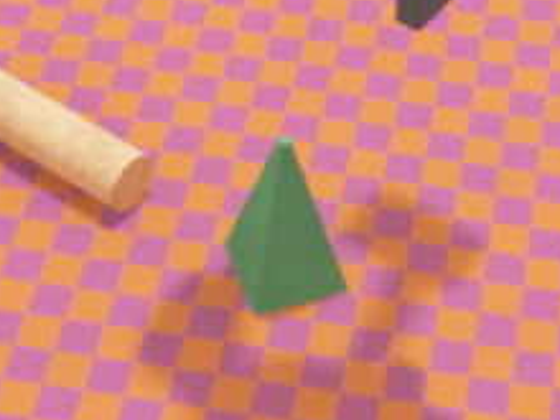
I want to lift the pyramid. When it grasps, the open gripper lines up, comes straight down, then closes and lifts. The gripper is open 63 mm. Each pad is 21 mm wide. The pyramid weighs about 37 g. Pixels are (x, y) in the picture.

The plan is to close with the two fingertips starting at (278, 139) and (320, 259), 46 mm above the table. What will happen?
It's held firmly, and lifts cleanly.
